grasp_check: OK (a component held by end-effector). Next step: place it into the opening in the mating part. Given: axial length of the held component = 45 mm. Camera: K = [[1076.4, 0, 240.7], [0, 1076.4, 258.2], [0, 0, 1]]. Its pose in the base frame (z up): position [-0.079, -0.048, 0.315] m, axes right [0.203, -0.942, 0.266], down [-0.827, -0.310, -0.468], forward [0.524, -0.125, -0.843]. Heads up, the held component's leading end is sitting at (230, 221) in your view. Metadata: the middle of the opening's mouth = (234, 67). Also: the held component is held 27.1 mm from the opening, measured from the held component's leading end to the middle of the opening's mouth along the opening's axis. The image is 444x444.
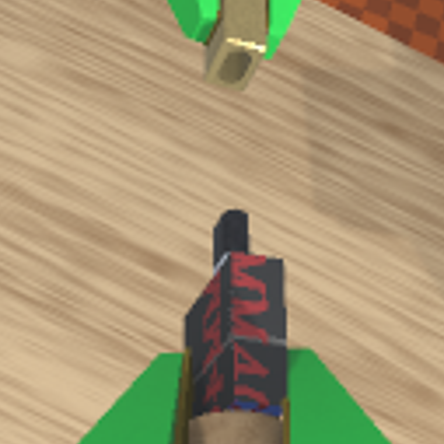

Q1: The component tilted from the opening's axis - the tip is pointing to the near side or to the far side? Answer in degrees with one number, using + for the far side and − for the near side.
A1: -3.5
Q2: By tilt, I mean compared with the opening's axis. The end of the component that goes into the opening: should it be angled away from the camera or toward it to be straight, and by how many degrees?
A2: Away from the camera, 3.5°
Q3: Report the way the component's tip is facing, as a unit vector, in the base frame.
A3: [0.97, 0.22, -0.01]
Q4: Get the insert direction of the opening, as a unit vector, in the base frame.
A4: [0.98, 0.20, -0.07]
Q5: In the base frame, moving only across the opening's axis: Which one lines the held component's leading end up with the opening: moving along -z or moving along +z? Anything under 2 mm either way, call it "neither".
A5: neither
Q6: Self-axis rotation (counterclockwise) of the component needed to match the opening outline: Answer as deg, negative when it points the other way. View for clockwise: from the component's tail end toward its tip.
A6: -0.2
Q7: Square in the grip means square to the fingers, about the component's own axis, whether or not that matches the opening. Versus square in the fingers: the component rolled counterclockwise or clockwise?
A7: clockwise
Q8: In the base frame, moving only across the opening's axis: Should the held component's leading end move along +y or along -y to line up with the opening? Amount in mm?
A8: 0.5 mm -y
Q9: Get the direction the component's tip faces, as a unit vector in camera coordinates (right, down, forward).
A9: [-0.02, -0.87, 0.49]
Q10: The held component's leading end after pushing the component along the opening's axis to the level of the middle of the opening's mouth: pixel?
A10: (229, 72)
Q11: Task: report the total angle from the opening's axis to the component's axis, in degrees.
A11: 3.5
